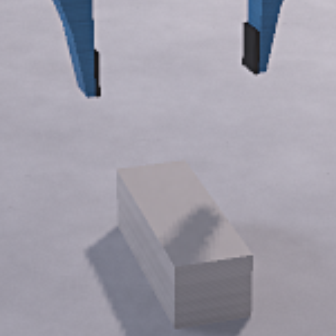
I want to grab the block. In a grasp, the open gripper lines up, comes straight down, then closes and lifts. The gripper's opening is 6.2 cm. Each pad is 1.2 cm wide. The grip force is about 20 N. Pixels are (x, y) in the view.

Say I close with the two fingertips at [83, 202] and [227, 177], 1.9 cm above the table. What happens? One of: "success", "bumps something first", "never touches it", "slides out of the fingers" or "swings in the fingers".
success
